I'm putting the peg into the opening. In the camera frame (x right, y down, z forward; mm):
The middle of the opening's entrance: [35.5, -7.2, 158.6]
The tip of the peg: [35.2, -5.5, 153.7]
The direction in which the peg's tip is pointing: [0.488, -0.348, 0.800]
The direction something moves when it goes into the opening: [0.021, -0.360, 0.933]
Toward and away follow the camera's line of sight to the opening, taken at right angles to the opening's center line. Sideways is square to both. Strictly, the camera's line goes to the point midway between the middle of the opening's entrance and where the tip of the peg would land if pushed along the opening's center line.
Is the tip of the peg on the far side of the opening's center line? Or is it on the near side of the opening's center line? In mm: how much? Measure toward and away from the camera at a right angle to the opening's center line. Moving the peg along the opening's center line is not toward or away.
Near side, 0.2 mm
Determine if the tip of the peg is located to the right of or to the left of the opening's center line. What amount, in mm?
Left, 0.1 mm
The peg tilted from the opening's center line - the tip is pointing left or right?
Right
